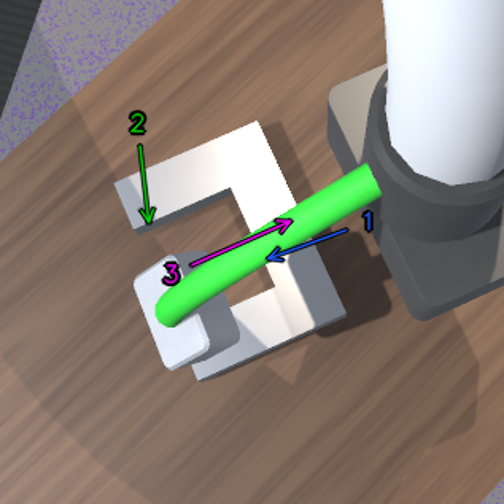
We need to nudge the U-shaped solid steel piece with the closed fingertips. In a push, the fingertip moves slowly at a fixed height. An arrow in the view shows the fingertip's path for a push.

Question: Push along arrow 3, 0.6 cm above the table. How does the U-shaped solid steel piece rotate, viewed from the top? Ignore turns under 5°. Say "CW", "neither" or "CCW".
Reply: neither
